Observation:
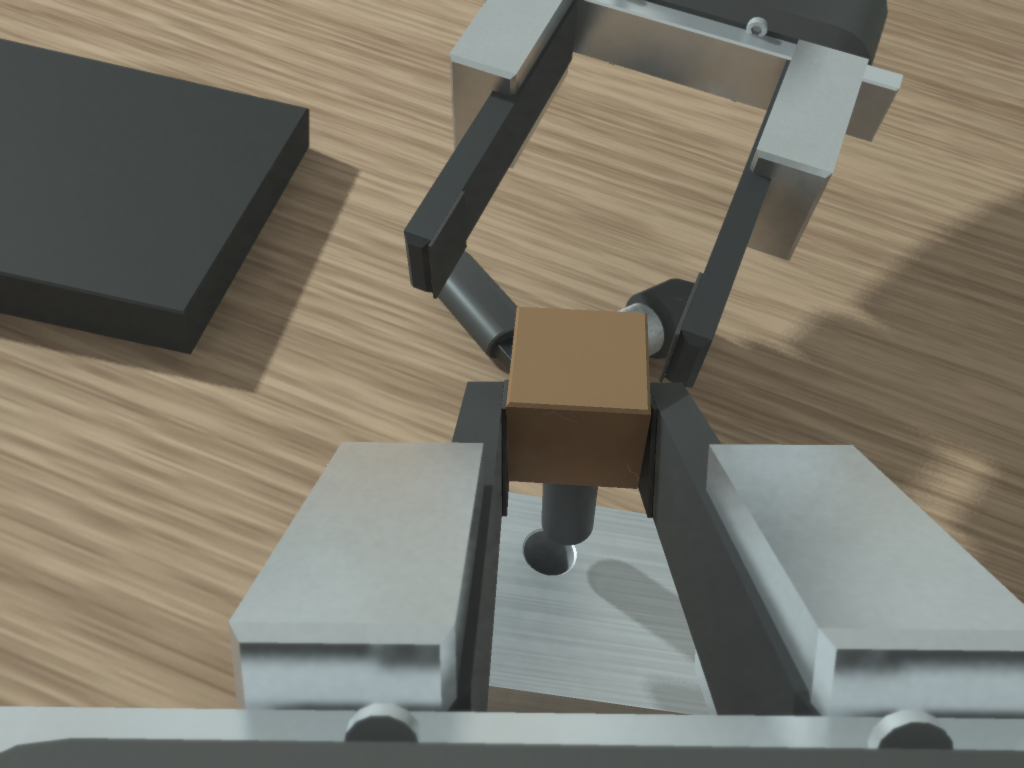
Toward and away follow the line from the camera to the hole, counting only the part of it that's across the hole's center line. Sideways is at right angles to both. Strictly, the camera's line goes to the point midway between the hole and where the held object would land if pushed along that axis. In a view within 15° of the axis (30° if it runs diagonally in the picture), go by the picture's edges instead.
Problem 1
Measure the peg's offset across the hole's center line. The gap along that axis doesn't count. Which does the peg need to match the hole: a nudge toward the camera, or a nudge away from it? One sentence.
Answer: It needs a nudge toward the camera.
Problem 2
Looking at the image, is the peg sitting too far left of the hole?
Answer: No
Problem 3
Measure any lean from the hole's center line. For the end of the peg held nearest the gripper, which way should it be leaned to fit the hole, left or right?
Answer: right
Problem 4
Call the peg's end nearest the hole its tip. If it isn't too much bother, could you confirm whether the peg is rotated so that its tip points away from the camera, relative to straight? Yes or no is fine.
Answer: Yes
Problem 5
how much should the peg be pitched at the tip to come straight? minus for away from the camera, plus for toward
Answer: +5°
